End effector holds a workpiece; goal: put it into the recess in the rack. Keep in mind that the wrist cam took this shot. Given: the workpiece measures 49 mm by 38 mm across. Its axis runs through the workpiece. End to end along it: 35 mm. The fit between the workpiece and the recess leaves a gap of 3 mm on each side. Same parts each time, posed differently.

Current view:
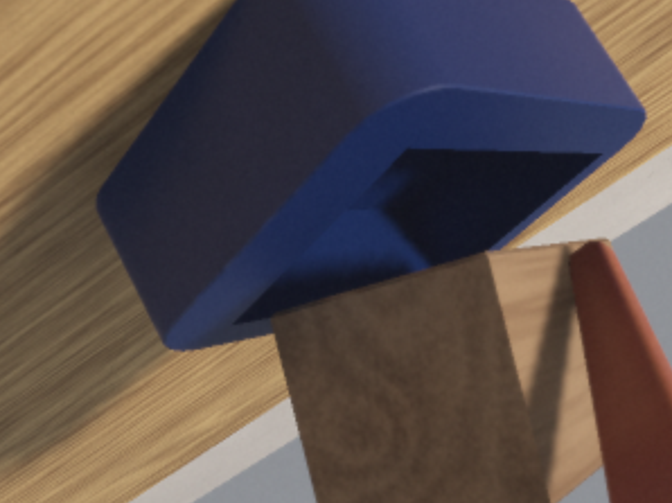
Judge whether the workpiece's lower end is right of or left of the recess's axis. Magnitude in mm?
0.0 mm
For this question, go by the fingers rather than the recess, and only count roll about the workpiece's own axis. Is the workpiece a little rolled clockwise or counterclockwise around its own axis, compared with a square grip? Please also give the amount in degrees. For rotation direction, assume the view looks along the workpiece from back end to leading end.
clockwise, 1°
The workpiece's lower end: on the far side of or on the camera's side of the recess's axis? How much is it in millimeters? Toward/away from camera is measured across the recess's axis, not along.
far side, 0.7 mm
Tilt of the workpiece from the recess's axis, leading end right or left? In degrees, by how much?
right, 16°
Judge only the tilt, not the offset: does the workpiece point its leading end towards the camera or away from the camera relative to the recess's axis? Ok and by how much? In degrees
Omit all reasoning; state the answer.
towards, 12°
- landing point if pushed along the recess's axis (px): (432, 233)

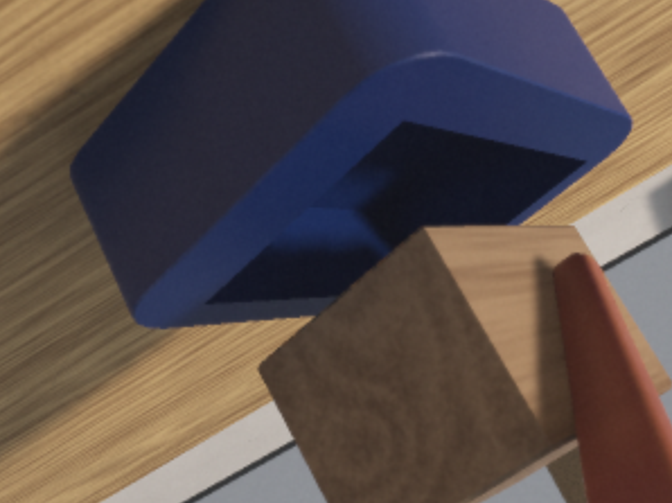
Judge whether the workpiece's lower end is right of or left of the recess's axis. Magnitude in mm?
left, 2.9 mm
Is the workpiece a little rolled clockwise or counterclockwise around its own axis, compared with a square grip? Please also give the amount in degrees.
counterclockwise, 1°
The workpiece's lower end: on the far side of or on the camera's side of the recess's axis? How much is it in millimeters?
far side, 6.8 mm
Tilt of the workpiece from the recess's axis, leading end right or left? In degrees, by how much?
left, 2°
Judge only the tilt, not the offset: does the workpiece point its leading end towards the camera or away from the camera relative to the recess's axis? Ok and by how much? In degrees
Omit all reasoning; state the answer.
towards, 2°
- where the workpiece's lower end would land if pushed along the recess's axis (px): (405, 246)

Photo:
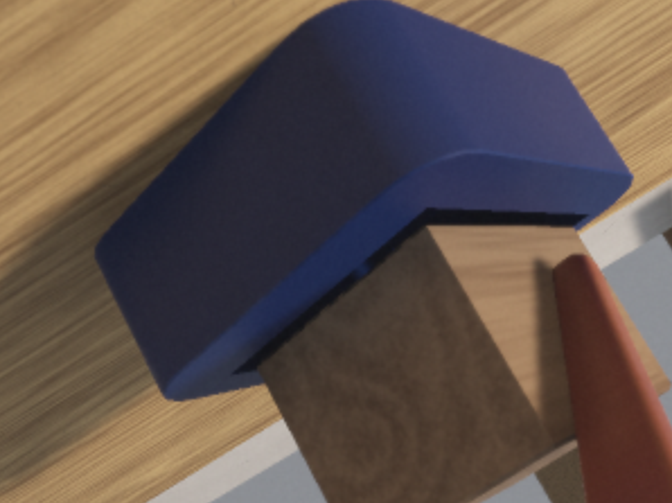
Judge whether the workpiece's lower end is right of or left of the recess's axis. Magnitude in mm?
0.0 mm
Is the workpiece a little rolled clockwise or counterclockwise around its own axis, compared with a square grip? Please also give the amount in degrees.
0°
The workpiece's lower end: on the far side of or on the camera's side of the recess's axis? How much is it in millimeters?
0.0 mm
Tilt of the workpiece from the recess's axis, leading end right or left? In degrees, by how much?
0°
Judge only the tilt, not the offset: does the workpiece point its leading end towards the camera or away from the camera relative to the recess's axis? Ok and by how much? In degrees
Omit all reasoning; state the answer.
0°
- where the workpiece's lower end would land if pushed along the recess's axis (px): (426, 287)

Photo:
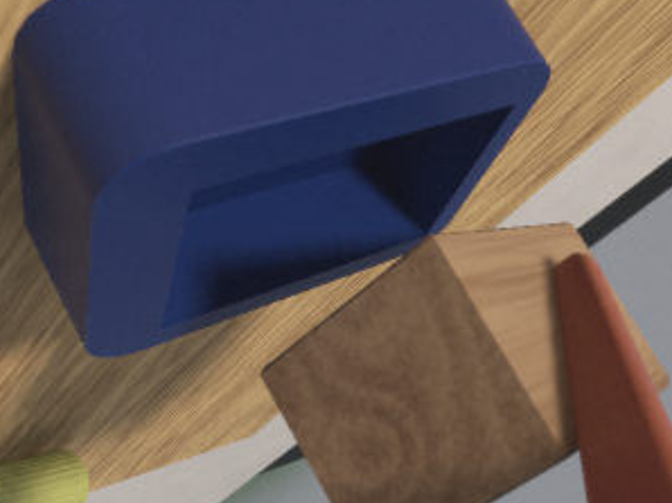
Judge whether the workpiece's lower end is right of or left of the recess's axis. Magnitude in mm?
right, 7.5 mm
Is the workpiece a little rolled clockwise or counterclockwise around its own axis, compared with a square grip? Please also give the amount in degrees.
0°
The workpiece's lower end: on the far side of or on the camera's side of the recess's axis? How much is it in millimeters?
far side, 4.9 mm
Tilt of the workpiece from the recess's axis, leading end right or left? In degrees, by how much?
left, 1°
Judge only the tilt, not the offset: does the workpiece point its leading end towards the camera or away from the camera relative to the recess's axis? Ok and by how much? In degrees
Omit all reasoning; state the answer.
towards, 2°
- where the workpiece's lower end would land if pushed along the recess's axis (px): (379, 206)

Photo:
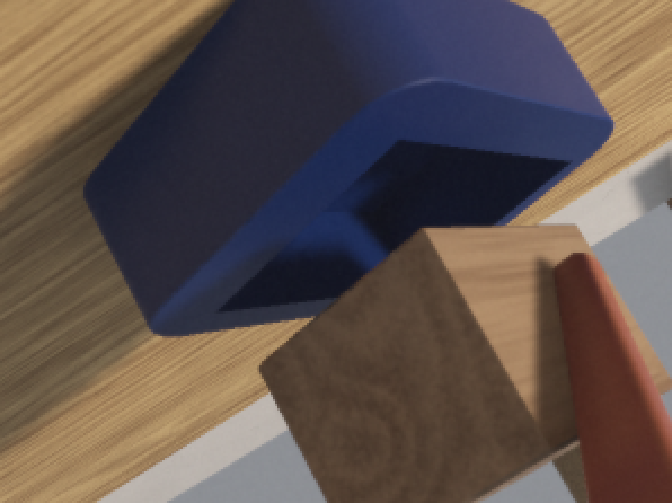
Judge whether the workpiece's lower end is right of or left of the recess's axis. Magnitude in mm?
left, 2.1 mm
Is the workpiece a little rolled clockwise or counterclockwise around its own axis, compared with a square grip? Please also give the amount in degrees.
counterclockwise, 1°
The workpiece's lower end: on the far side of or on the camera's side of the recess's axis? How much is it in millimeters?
camera's side, 1.3 mm
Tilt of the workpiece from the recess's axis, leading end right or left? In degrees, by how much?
0°
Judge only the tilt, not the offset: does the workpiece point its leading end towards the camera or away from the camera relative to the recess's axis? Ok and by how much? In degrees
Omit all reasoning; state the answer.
0°
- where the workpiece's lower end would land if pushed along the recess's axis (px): (398, 234)

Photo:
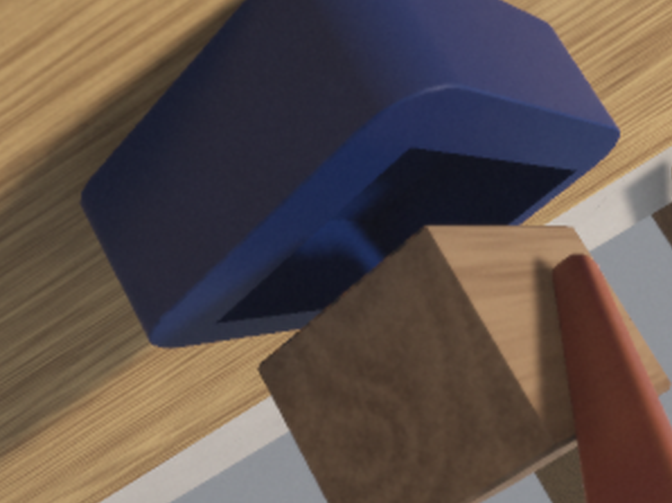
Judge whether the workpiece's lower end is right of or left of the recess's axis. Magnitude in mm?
left, 2.2 mm
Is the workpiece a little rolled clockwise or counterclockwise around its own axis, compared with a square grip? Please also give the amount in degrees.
0°
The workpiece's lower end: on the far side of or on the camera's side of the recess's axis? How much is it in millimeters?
far side, 1.2 mm
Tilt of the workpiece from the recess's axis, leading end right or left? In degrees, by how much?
0°
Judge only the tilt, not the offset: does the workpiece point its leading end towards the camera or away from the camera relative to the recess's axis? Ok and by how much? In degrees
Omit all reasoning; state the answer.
0°
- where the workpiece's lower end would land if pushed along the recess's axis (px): (403, 247)

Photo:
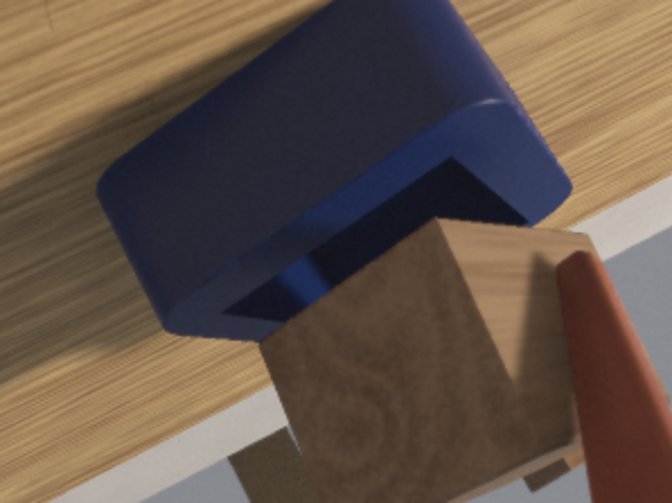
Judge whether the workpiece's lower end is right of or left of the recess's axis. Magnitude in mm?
right, 4.0 mm
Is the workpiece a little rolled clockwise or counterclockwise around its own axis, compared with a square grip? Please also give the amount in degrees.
0°
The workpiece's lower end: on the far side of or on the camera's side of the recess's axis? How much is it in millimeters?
camera's side, 10.6 mm
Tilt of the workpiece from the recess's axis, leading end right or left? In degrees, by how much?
right, 5°
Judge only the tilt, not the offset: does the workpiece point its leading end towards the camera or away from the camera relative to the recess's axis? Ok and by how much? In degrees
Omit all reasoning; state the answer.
0°
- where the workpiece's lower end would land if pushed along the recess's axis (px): (407, 233)
